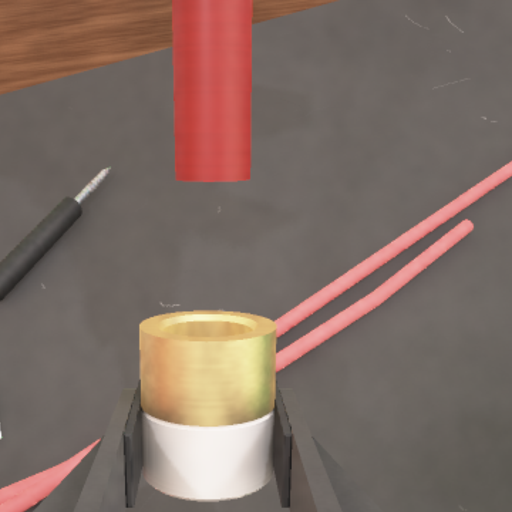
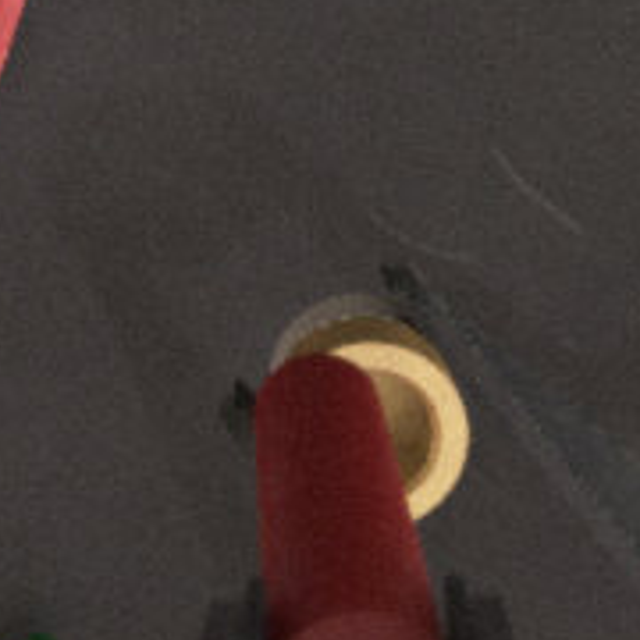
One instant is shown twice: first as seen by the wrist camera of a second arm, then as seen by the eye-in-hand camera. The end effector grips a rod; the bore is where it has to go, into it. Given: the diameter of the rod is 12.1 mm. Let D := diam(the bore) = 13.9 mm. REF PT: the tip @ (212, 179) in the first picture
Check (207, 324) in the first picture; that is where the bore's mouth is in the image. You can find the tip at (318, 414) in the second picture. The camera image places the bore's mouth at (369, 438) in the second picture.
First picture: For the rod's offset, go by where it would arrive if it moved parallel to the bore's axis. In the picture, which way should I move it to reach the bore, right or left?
left
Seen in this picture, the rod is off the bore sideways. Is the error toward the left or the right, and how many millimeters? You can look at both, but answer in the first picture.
Toward the right, 0.8 mm
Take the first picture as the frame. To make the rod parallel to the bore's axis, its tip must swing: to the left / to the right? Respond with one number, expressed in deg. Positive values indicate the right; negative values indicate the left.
-0.5
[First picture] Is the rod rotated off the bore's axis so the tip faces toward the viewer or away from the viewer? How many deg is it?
away, 1.9°
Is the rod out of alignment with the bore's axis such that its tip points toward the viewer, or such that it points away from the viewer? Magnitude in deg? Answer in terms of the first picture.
away, 1.9°
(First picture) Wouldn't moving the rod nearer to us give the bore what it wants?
Yes
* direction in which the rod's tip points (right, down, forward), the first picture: [0.01, 0.96, 0.29]
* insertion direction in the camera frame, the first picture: [0.00, 0.97, 0.25]
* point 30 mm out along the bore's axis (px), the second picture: (389, 535)
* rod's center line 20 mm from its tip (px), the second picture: (329, 488)
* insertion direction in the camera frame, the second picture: [-0.05, -0.32, 0.95]
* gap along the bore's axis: 21.5 mm
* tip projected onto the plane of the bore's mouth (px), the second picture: (311, 356)
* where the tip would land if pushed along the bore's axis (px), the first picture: (212, 310)
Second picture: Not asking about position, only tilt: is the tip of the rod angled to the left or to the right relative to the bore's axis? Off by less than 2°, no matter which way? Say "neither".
neither
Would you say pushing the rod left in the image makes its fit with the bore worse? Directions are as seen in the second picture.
Yes
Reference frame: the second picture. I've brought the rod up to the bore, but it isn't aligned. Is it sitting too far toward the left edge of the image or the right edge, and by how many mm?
The left edge, 4.7 mm
